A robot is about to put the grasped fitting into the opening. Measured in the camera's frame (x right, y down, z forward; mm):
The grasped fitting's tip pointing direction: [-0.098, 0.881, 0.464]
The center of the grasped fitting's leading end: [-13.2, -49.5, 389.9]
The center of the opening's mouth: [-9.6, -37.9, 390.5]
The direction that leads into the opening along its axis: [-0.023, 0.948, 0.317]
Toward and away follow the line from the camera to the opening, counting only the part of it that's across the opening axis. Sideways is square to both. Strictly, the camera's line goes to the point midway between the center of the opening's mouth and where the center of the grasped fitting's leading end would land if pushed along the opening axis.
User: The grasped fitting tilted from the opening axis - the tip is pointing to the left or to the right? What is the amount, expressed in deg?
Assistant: Left, 4 degrees
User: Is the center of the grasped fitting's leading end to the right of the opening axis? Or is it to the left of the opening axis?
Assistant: Left
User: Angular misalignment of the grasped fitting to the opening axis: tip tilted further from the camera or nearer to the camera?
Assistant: Further
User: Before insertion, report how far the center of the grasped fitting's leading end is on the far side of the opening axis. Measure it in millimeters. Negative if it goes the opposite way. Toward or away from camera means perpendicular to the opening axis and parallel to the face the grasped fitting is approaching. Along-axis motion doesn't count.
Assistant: 3.2
